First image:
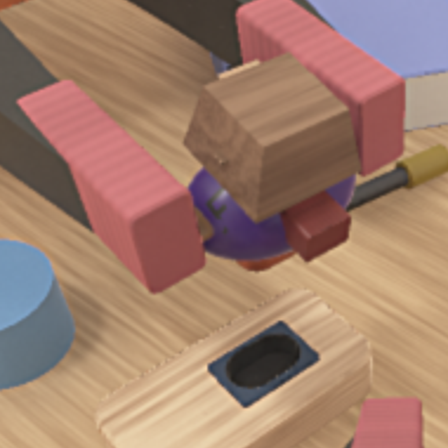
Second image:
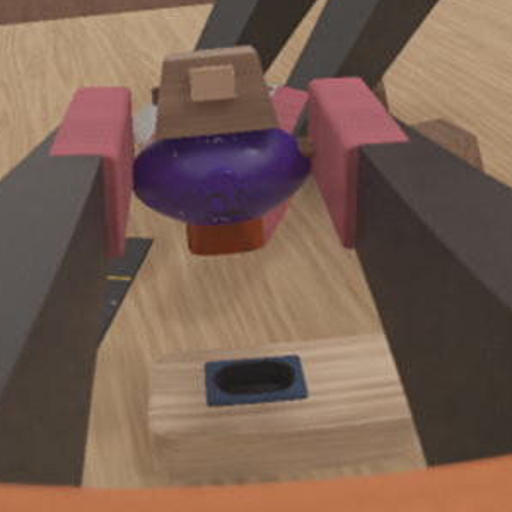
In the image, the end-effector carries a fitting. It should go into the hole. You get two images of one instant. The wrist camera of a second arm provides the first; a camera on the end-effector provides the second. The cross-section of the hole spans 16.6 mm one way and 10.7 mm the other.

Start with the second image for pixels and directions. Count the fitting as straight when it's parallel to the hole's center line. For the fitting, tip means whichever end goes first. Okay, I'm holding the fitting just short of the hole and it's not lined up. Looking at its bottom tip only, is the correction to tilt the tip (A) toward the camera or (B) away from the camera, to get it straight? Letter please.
B
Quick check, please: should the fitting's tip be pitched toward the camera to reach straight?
No
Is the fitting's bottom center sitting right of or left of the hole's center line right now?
left
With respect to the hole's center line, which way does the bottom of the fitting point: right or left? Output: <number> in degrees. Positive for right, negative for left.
2
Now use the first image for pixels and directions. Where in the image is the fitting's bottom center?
[268, 248]
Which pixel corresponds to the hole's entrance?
[263, 360]
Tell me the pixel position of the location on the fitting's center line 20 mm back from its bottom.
[272, 174]
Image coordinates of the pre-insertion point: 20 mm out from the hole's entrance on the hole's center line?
[252, 296]
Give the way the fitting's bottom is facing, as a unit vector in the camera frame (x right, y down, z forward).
[-0.18, 0.56, 0.81]
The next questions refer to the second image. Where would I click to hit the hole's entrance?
[254, 377]
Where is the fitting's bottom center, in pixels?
[226, 247]
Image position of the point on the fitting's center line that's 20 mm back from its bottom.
[217, 144]
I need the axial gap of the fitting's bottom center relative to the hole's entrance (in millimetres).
31
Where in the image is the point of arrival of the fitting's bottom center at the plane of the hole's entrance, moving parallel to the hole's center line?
[232, 376]
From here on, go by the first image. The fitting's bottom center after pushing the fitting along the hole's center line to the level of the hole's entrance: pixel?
[282, 351]
